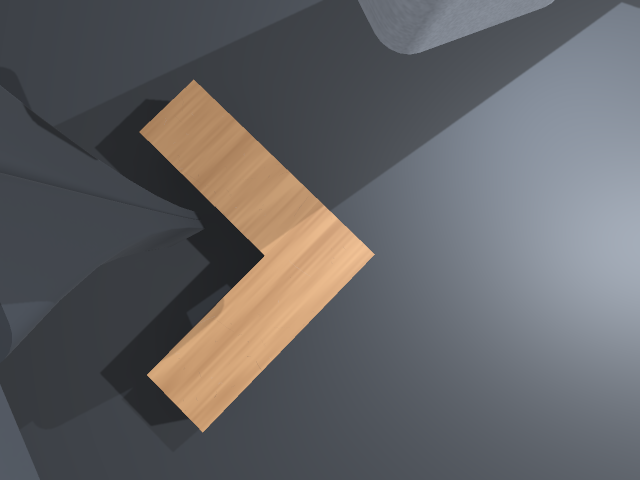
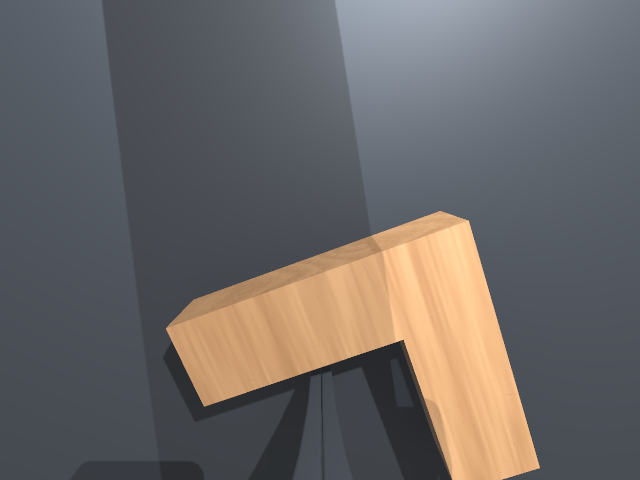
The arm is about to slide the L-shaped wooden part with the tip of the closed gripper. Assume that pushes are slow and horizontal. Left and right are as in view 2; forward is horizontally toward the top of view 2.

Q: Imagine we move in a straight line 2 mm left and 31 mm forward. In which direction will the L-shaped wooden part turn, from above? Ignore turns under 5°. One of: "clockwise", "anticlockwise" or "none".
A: clockwise

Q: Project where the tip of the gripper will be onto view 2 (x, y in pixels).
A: (314, 297)

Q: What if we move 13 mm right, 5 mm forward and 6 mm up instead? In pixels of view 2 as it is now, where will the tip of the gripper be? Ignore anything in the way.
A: (360, 377)

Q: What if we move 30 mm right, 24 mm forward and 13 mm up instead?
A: (422, 335)

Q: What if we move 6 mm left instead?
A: (305, 381)

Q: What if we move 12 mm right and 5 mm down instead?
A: (354, 373)
